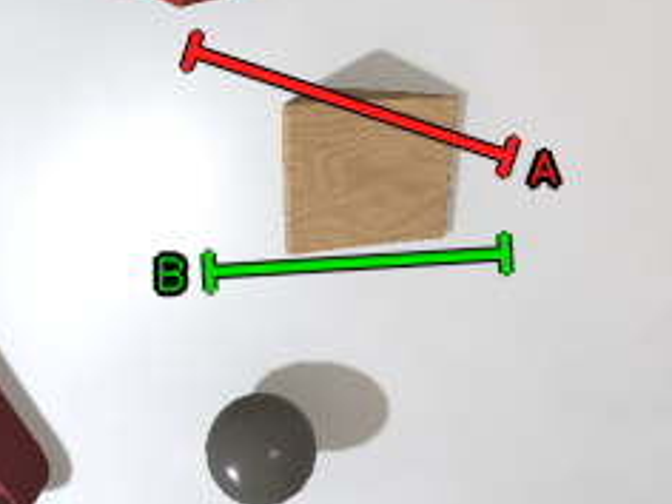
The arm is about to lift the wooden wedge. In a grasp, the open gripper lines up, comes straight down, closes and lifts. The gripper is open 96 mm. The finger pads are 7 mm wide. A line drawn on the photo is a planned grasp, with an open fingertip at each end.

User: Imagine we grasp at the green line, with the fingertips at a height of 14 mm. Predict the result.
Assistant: The fingers miss it, and close on air.
